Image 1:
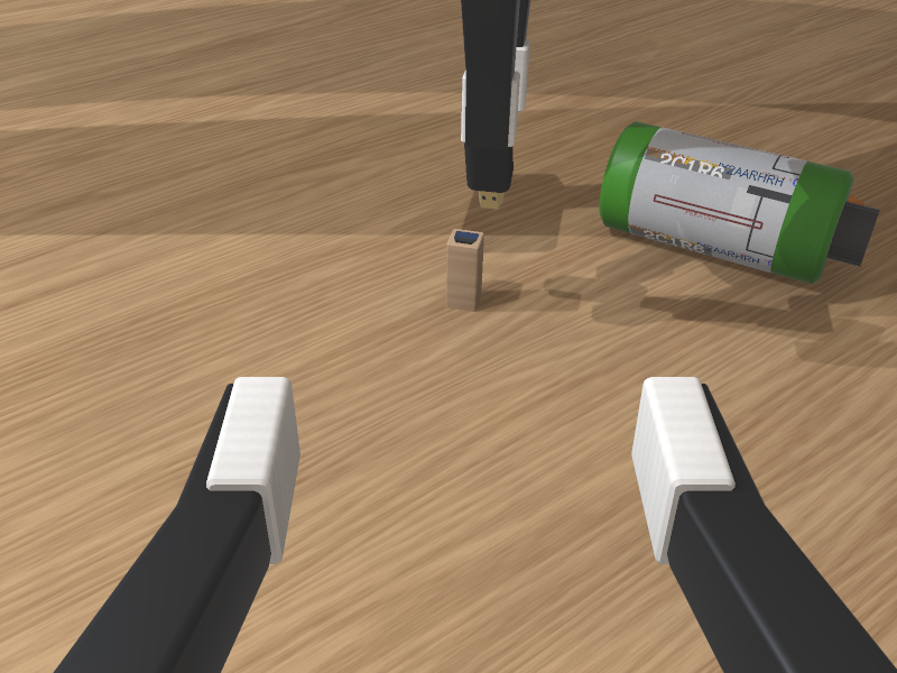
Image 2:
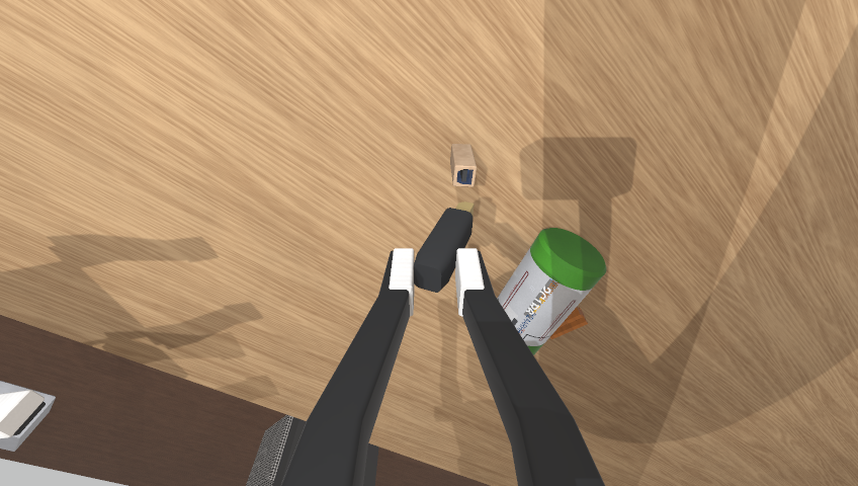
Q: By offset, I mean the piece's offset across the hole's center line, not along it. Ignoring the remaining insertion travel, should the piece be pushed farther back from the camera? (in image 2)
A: No.
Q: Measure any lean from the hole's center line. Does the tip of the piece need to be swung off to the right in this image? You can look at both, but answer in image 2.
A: No.
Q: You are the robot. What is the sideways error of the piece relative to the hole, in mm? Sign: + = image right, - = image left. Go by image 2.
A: -2.1 mm
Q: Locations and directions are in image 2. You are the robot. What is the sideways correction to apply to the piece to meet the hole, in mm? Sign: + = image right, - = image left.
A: +2.1 mm
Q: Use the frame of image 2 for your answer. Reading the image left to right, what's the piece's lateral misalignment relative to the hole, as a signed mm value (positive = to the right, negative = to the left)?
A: -2.1 mm
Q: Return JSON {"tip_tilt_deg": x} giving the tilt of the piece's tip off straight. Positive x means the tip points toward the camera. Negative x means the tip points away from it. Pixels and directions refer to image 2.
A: {"tip_tilt_deg": -6}
